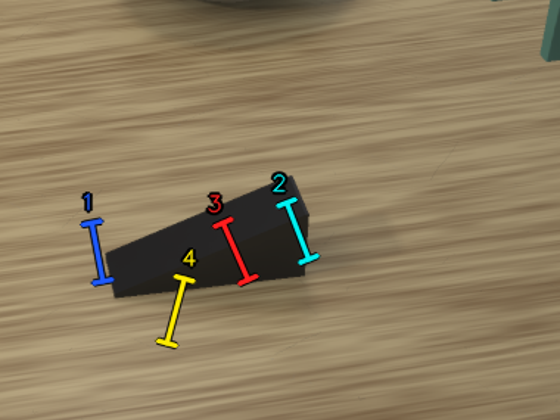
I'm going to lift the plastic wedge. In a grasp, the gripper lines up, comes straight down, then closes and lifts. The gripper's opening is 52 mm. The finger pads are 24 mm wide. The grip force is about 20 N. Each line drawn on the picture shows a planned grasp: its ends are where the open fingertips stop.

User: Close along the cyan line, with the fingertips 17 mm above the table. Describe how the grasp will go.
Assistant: It's held firmly, and lifts cleanly.
